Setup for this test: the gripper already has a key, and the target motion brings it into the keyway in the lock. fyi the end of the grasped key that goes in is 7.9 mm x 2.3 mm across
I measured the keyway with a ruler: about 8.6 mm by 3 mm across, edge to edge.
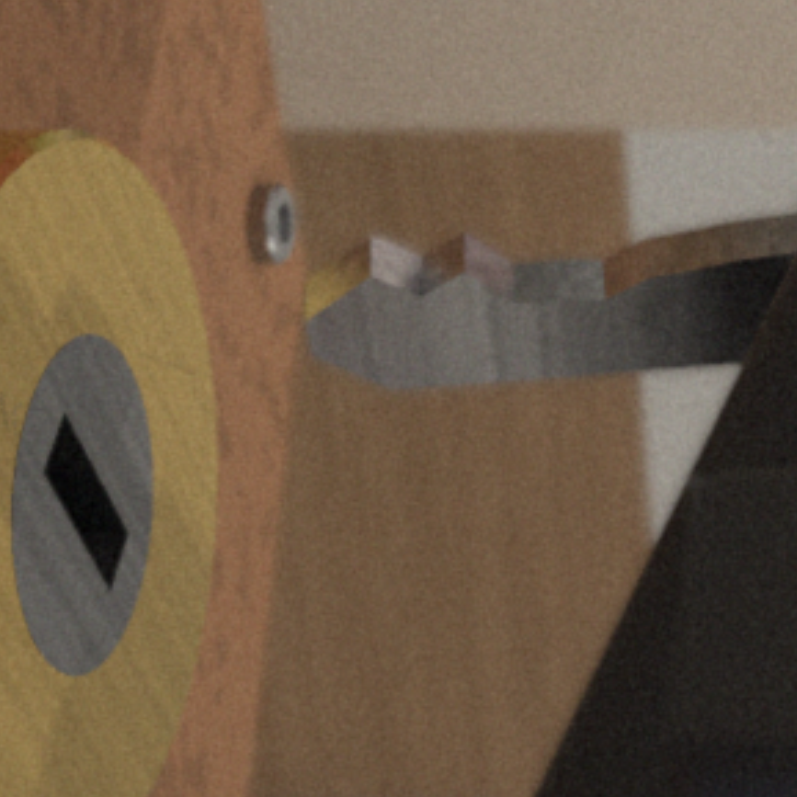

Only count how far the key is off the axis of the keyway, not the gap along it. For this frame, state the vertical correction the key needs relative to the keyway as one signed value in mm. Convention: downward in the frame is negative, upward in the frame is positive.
-7.7 mm
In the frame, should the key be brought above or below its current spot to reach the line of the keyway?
Below
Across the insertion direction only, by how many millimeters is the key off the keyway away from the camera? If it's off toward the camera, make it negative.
+4.1 mm
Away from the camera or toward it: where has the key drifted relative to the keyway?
Away from it
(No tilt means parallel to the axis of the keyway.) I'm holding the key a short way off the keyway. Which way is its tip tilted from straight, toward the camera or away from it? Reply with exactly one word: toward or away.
toward
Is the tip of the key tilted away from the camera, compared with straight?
No
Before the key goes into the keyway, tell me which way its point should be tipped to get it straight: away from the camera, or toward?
Away
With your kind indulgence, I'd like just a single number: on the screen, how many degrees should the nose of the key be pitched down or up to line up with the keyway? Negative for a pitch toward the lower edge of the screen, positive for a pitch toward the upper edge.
+4°
